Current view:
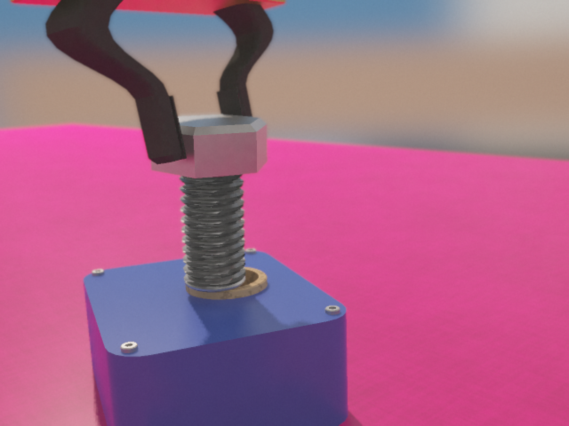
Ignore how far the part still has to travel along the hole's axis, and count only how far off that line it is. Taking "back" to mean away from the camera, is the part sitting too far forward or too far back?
too far forward
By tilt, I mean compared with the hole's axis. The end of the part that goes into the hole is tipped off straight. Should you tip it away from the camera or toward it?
toward
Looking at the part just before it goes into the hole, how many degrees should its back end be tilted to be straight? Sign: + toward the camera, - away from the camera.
-3°
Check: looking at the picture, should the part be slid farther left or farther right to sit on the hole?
Farther right
